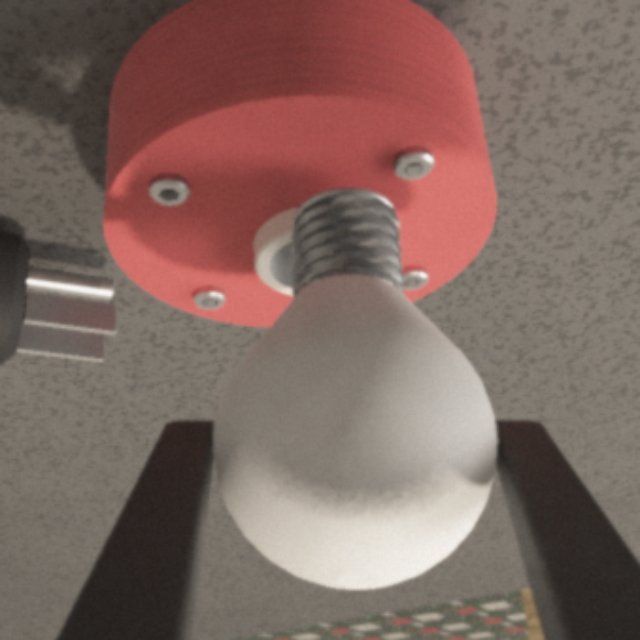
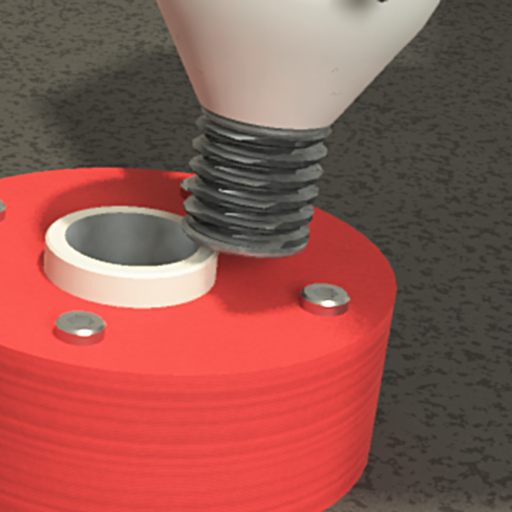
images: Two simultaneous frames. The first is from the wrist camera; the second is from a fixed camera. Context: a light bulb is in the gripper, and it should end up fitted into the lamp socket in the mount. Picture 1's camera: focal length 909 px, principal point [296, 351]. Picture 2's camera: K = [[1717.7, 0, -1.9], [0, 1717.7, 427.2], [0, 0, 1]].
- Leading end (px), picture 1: [345, 220]
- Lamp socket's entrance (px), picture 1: [320, 264]
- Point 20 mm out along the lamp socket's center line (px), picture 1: [328, 370]
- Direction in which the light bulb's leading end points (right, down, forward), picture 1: [0.00, -0.84, 0.54]
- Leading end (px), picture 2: [243, 237]
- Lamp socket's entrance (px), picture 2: [132, 238]
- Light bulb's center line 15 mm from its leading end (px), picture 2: [263, 124]
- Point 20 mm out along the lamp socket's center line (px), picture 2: [144, 89]
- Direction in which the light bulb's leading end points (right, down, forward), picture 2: [-0.11, 0.89, 0.43]
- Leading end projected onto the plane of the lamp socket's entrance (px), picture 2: [242, 243]
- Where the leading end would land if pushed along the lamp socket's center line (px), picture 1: [344, 215]
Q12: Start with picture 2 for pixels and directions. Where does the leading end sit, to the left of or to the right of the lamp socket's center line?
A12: Right
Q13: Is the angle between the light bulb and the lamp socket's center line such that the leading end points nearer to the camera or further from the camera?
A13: Nearer
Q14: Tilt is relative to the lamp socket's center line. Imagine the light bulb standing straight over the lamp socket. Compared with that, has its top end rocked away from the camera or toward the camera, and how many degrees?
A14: Away from the camera, 4.4 degrees.
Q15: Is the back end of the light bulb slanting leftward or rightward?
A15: It slants rightward.
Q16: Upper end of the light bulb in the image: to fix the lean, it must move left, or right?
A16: left
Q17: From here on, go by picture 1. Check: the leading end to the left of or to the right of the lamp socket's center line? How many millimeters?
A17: Right, 4.6 mm
